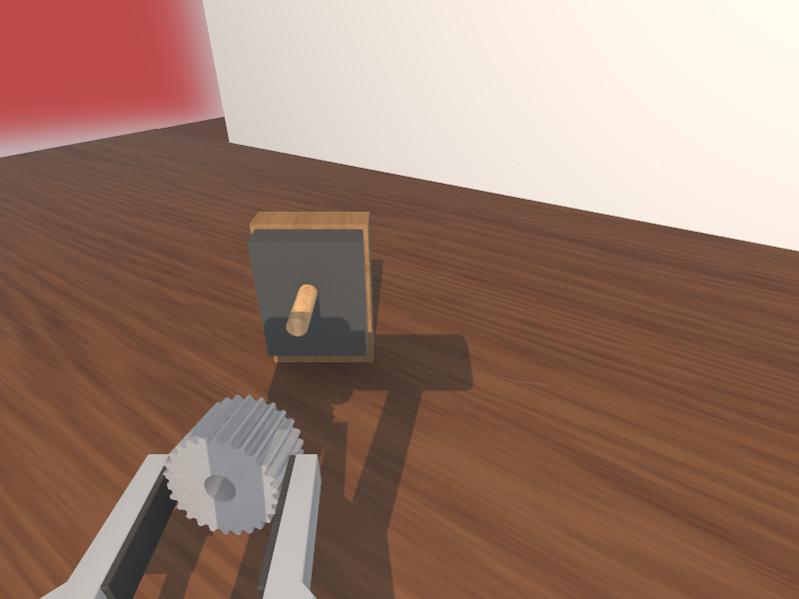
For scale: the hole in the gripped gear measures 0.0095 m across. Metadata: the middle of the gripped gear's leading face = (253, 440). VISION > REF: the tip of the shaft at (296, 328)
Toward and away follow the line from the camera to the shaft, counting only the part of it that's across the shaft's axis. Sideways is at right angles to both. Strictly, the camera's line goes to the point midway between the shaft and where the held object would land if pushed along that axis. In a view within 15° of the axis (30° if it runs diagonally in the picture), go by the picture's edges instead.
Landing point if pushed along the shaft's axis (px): (284, 350)
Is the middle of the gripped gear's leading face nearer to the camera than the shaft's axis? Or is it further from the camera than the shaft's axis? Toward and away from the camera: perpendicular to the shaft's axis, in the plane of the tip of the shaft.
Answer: Further
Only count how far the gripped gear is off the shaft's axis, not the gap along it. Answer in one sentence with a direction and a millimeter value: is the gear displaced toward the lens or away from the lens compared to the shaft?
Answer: It is displaced 12.5 mm away from the lens.
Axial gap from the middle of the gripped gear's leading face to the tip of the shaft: 48.1 mm
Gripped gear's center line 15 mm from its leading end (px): (231, 471)
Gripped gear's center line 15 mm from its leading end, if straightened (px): (239, 479)
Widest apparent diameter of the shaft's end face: 18 px
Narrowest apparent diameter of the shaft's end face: 14 px
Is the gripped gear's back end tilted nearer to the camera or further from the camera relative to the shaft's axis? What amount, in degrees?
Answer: 8 deg nearer
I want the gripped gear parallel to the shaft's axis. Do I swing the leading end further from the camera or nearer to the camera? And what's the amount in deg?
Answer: 8 deg nearer
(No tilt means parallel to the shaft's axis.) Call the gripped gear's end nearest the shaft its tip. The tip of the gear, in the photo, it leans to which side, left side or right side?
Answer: right
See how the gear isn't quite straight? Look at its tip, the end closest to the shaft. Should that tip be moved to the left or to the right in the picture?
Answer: Left
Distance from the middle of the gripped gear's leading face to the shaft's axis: 12.7 mm
